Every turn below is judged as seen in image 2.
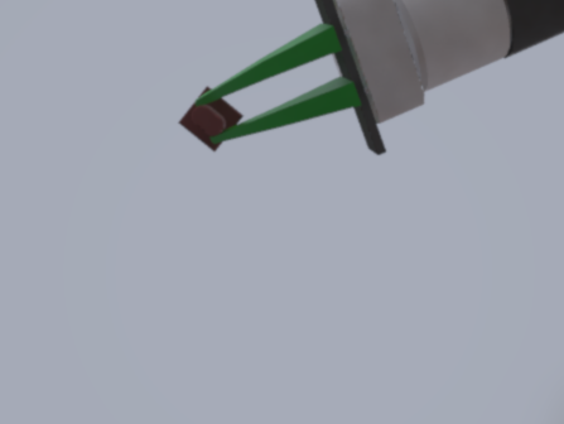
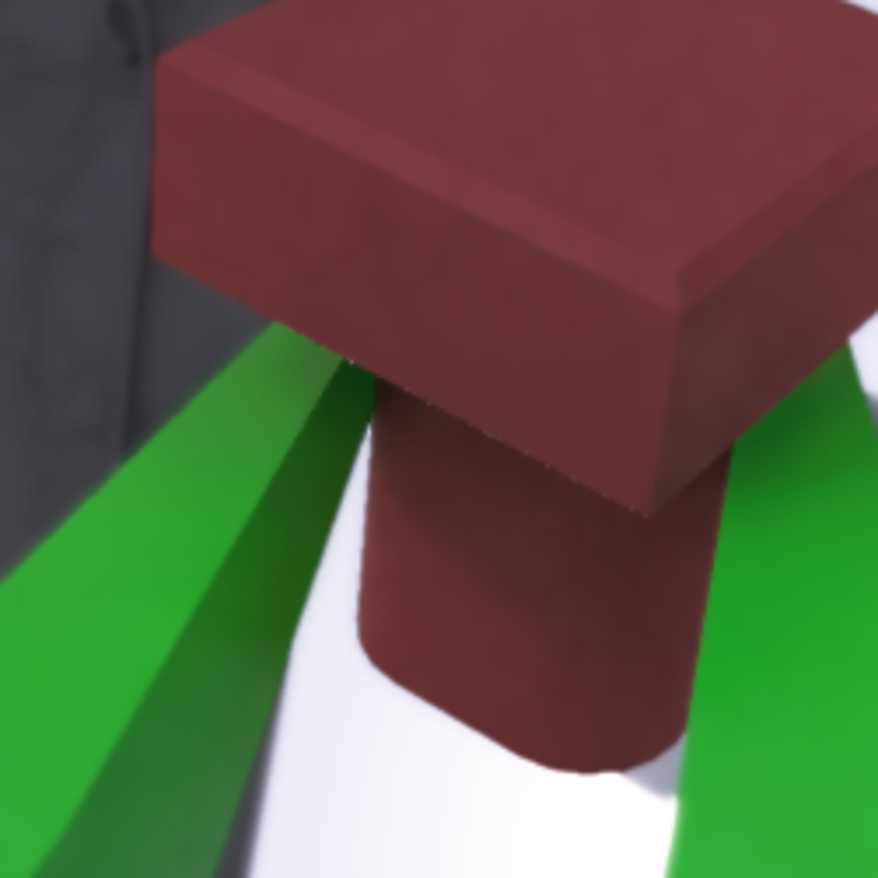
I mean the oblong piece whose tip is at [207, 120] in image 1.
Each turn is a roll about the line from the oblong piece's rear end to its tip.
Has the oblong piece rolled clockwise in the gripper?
yes
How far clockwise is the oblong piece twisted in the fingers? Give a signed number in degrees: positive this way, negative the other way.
29
